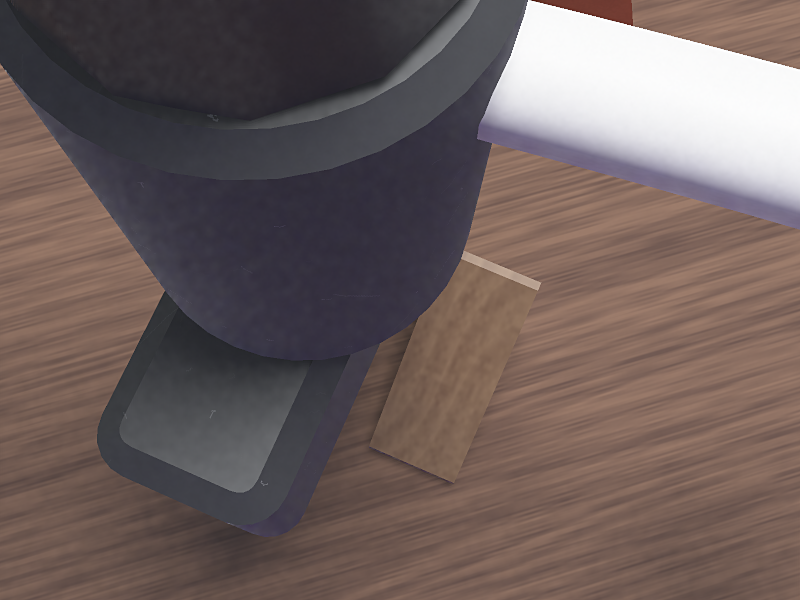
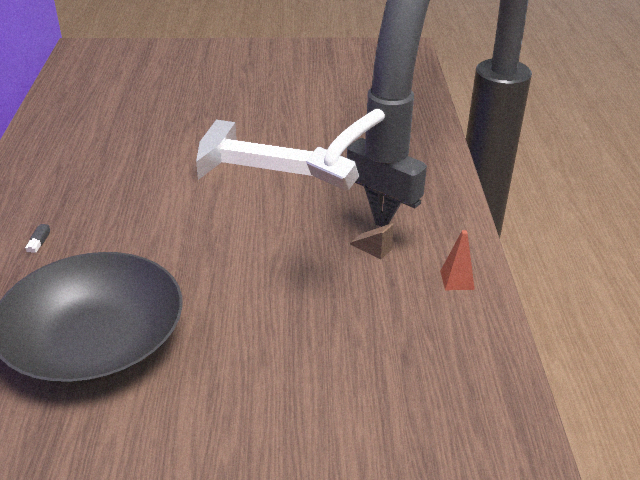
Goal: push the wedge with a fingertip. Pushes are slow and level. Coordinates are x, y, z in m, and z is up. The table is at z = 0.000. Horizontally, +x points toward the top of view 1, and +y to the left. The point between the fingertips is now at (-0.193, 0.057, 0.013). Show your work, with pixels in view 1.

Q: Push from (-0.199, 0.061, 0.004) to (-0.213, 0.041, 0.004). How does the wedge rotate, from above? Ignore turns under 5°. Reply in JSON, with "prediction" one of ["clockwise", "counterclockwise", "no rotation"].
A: Center of mass: (458, 350)
Path: (319, 380) to (400, 436)
Looking along the push, its line passes 0.024 m right of the center of mass.
Pushing on the right turns it counterclockwise.
Answer: {"prediction": "counterclockwise"}
